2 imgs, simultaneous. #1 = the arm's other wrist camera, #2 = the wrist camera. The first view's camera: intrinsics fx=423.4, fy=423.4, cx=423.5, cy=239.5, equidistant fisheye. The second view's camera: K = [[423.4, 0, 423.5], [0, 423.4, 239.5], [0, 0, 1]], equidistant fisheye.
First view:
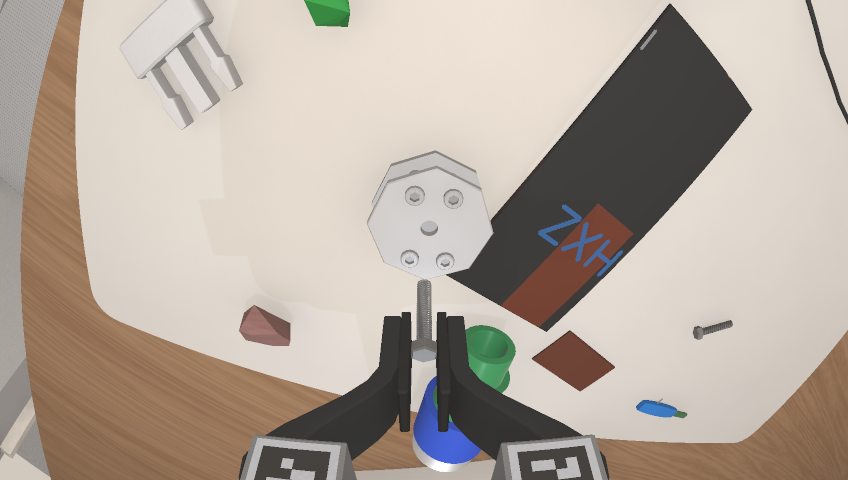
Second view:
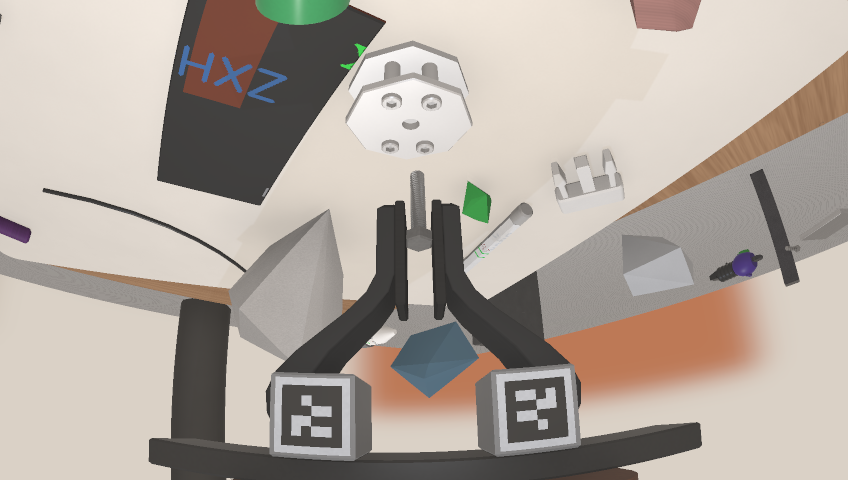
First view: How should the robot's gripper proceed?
Tilt the held bolt's back end 11° closer to the camera, pivoting on its leading end. Shift the held bolt 2 mm right and 5 mm closer to the camera. Then slide it straight in.
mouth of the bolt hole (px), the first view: [429, 228]
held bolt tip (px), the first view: [424, 283]
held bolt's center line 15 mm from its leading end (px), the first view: [424, 327]
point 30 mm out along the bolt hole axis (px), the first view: [430, 285]
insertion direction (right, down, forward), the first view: [0.00, -0.51, 0.86]
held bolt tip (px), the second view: [417, 174]
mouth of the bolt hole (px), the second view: [410, 124]
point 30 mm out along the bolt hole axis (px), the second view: [412, 208]
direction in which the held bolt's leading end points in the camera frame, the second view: [-0.03, -0.82, 0.57]
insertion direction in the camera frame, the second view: [-0.03, -0.92, 0.40]
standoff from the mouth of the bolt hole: 22 mm
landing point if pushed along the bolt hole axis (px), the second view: [415, 113]
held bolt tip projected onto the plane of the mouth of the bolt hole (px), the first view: [424, 242]
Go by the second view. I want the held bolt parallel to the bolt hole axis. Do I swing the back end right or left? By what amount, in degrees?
0°
